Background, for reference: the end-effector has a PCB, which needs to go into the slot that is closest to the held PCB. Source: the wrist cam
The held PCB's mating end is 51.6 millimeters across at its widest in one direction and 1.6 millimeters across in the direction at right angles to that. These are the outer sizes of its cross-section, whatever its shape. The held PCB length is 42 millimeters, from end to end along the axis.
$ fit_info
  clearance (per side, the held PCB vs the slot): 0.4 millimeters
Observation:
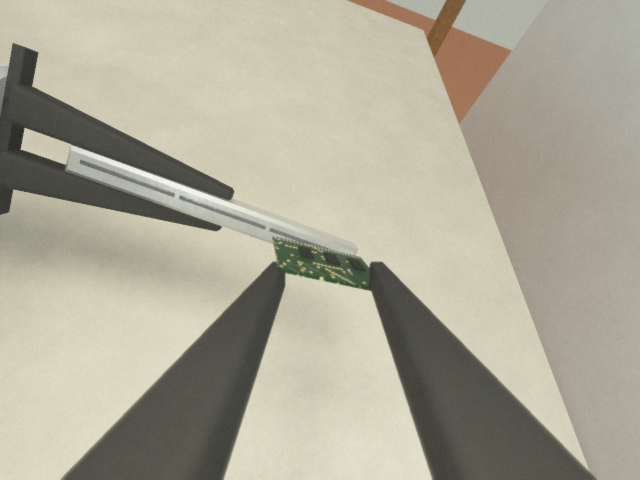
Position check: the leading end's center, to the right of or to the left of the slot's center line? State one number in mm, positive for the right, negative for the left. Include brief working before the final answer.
Leading end at [317, 247], slot at [310, 243]
Gap along the axis ≈ 23.3 mm
Pushed straight in, it lands at [315, 236]
Its miss has a component of 6.7 px to the right
Scale that way ≈ 1.62 px/mm
Offset = 6.7 / 1.62 = 4.1 mm
So: 4.1
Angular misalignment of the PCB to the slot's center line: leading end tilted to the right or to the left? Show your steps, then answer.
Leading end at [317, 247]
30 mm back along its center line: [330, 270]
If it were straight, that would be at [321, 267]
The difference has a component of 8.0 px to the right
At about 2.15 px/mm, that's 8.0 / 2.15 = 3.7 mm
Its rear end leans asin(3.7 / 30) = 7° that way, so its leading end points to the left
So: left
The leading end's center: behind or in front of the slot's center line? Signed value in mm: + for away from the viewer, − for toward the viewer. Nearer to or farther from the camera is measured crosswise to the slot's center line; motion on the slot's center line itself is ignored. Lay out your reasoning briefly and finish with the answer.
Leading end at [317, 247], slot at [310, 243]
Gap along the axis ≈ 23.3 mm
Pushed straight in, it lands at [315, 236]
Its miss has a component of 6.4 px toward the viewer
Scale that way ≈ 1.55 px/mm
Offset = 6.4 / 1.55 = 4.1 mm
So: -4.1
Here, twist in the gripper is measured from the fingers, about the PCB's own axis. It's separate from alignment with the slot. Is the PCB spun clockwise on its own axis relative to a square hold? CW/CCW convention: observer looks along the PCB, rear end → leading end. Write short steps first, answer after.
Across its leading end, its midline runs from [273, 237] to [359, 257]
Square in the fingers, that would run from [271, 251] to [361, 244]
So it's rolled about 19° clockwise
So: yes
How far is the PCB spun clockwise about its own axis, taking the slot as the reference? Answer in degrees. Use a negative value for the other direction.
-4
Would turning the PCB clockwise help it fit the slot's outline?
Yes.
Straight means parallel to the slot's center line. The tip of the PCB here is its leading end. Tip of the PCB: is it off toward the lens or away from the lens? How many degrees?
Toward the lens, 5°
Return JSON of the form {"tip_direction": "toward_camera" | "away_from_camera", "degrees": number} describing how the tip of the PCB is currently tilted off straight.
{"tip_direction": "toward_camera", "degrees": 5}
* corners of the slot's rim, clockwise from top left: [270, 227], [349, 255], [348, 259], [269, 231]
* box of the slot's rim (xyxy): [269, 227, 349, 259]
